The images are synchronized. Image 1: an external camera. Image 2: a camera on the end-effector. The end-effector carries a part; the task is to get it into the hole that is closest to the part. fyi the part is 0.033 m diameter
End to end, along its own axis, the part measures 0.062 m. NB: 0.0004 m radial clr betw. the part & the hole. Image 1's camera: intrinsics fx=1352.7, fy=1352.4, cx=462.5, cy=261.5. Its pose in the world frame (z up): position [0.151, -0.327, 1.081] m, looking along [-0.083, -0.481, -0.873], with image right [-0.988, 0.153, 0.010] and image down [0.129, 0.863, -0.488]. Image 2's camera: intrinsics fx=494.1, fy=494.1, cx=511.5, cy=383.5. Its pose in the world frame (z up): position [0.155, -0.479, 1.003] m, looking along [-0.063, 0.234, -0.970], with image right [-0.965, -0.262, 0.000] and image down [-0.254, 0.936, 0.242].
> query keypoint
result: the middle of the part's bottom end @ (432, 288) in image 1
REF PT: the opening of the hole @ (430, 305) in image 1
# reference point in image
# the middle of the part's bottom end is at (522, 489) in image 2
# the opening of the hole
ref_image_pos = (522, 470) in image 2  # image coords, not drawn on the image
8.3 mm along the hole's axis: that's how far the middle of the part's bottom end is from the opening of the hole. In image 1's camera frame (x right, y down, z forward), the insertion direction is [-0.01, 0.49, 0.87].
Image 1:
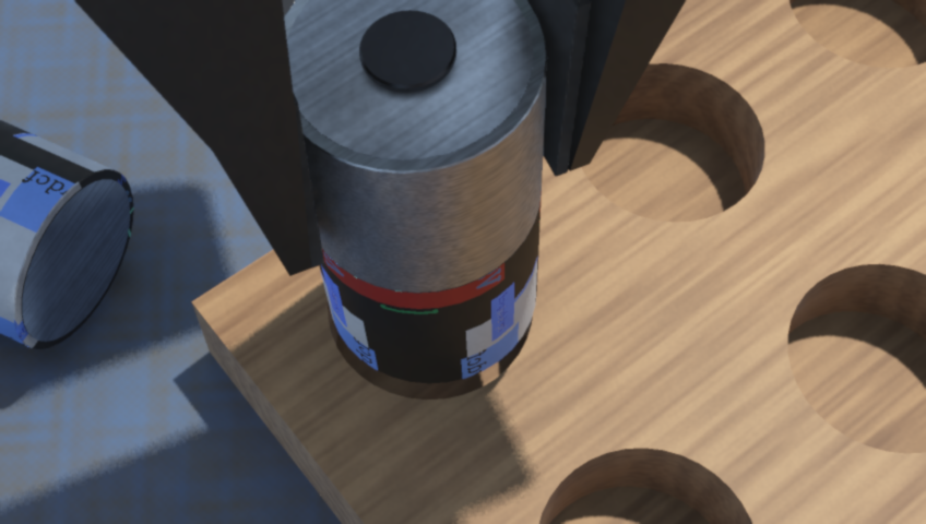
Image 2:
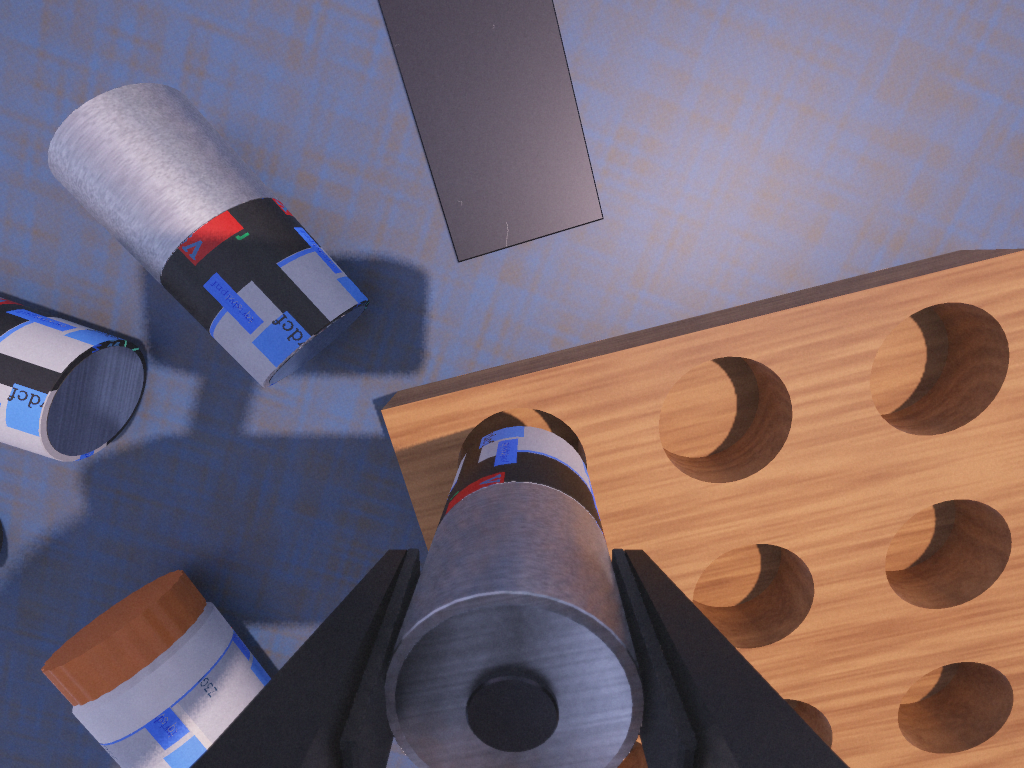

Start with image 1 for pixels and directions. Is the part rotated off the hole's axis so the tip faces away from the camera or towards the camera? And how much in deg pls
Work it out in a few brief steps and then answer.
Tip at (432, 288)
50 mm back along its center line: (413, 107)
If it were straight, that would be at (429, 102)
The difference has a component of 4.4 px towards the camera
At about 6.47 px/mm, that's 4.4 / 6.47 = 0.7 mm
Its rear end leans asin(0.7 / 50) = 1° that way, so its tip points away from the camera
Answer: Away, 1°
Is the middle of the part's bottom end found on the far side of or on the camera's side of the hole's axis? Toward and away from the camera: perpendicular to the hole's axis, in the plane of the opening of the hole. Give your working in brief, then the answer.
Image 1: tip at (432, 288), hole at (430, 305)
Image 2: tip at (522, 489), hole at (522, 470)
Let g be the gap along the axis, d the offset away from image 1's camera, and s the offset to the right in image 1
s ≈ 0.4 mm
In image 1 it looks 2.6 mm out along the axis: 0.46 g + 0.89 d = 2.6
In image 2 it looks 4.7 mm out along the axis: 0.41 g - 0.83 d + 0.39 s = 4.7
Solving: g = 8.3 mm, d = -1.4 mm
Answer: Camera's side
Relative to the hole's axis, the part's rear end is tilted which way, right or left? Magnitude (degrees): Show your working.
Tip at (432, 288)
50 mm back along its center line: (413, 107)
If it were straight, that would be at (429, 102)
The difference has a component of 15.2 px left
At about 7.93 px/mm, that's 15.2 / 7.93 = 1.9 mm
Its rear end leans asin(1.9 / 50) = 2° that way, so its tip points right
Answer: Left, 2°
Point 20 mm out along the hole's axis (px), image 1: (429, 244)
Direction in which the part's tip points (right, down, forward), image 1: [0.03, 0.47, 0.88]
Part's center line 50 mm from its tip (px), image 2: (515, 641)
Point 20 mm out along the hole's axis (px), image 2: (523, 507)
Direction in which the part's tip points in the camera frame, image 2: [0.04, -0.24, 0.97]
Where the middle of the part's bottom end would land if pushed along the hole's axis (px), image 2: (521, 475)
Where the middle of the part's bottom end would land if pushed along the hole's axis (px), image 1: (433, 312)
